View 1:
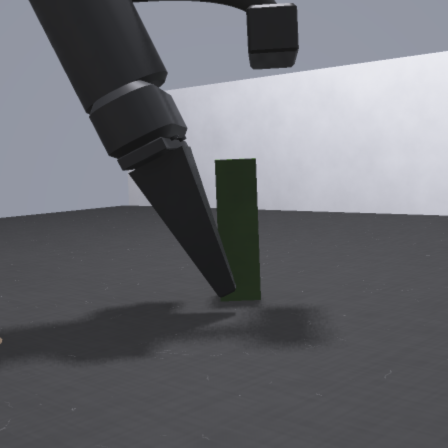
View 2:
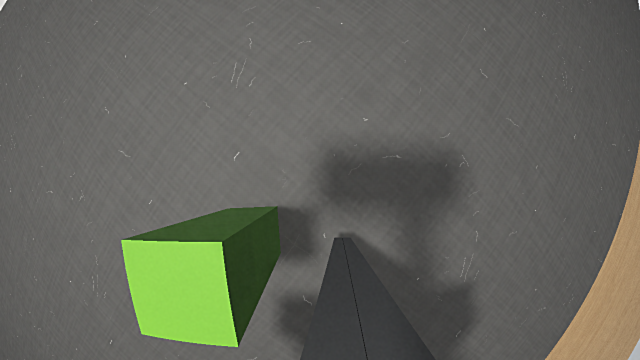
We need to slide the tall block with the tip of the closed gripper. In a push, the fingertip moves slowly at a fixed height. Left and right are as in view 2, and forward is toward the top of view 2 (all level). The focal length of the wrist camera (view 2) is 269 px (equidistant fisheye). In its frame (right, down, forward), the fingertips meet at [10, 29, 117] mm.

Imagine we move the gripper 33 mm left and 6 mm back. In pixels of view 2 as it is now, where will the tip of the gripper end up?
[267, 256]

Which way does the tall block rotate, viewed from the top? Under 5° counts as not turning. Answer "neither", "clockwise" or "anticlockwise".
clockwise

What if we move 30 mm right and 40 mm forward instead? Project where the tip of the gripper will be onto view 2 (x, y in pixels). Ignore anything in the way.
[405, 154]
